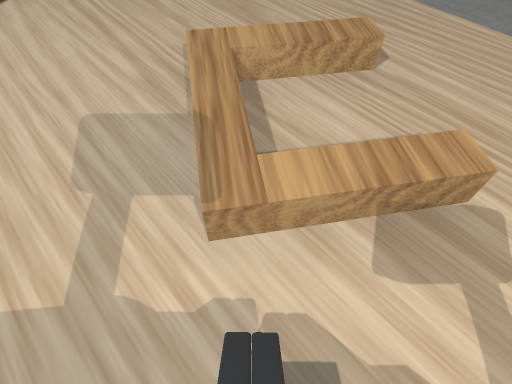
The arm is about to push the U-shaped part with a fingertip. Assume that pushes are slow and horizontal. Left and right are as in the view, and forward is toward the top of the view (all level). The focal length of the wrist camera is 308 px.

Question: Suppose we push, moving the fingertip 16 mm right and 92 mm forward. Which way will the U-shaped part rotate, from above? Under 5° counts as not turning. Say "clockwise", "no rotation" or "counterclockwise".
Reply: no rotation

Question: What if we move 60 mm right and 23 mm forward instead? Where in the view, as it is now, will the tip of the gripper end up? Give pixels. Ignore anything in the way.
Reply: (402, 287)

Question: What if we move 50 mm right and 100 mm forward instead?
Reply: (344, 149)

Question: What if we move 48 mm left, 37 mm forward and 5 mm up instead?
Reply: (135, 249)
